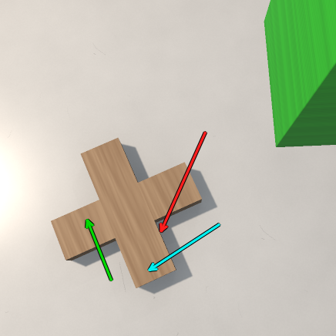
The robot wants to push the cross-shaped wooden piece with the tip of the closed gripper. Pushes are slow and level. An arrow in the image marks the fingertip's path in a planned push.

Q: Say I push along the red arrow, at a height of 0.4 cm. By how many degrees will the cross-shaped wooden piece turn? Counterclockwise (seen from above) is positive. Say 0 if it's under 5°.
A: -40
